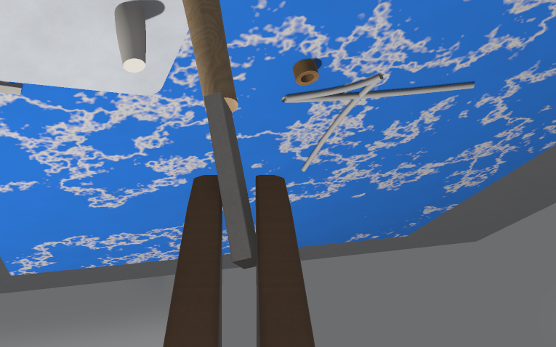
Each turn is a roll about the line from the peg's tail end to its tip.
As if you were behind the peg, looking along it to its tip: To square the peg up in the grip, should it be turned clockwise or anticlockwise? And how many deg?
14 degrees clockwise

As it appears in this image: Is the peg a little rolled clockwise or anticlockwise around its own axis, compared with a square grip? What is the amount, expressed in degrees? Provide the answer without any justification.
14 degrees anticlockwise

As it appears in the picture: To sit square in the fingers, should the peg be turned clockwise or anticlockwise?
clockwise
